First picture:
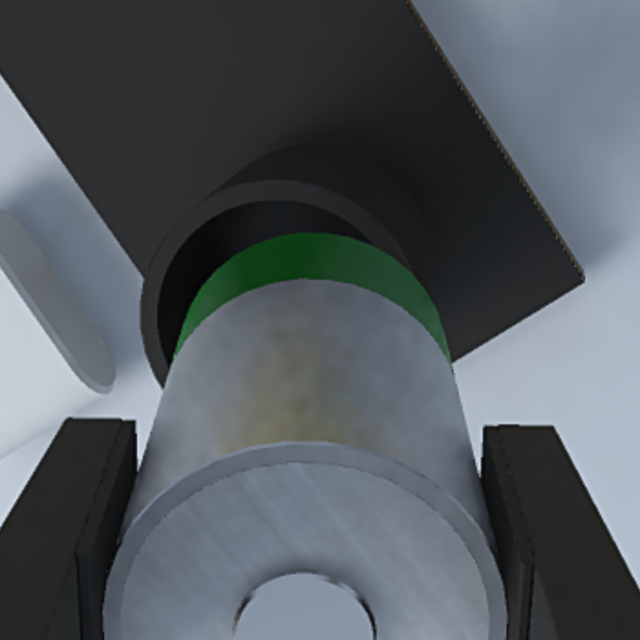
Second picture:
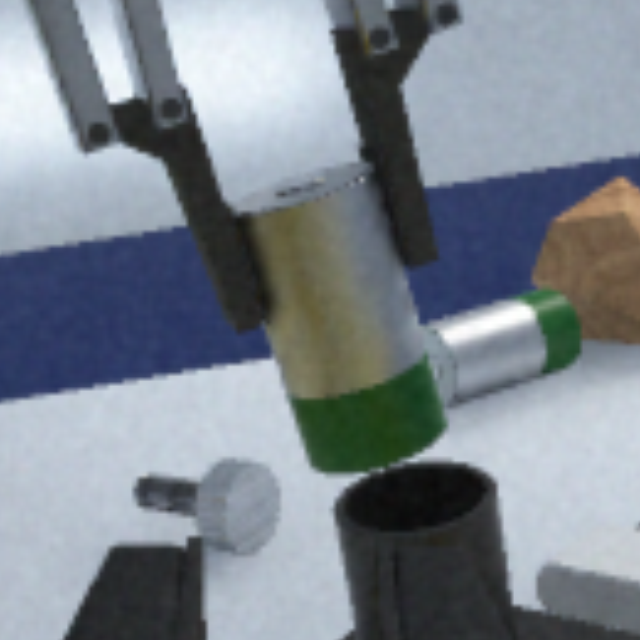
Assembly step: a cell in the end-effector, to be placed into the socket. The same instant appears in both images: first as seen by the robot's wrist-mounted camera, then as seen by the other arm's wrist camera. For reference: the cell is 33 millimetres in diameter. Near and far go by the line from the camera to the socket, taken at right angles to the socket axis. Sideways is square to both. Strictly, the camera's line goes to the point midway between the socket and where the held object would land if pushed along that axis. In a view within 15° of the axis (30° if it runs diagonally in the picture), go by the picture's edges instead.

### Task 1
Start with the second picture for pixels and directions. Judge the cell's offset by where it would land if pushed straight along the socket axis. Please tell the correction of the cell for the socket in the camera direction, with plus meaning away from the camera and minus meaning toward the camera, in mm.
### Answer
+1 mm

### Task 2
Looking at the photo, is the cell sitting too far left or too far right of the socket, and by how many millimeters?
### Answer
Too far left, 6 mm

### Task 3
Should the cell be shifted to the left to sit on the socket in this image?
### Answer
No

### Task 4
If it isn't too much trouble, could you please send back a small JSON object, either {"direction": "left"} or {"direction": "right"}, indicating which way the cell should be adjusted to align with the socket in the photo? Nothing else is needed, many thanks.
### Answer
{"direction": "right"}

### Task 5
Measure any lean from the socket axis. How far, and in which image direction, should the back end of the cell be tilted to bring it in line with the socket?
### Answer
7° to the right

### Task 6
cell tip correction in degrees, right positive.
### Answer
-7

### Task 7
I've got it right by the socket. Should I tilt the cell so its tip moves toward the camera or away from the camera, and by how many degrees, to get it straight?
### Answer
Tip away from the camera, 3°

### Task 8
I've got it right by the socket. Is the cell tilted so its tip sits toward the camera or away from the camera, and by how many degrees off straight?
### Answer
Tip toward the camera, 3°
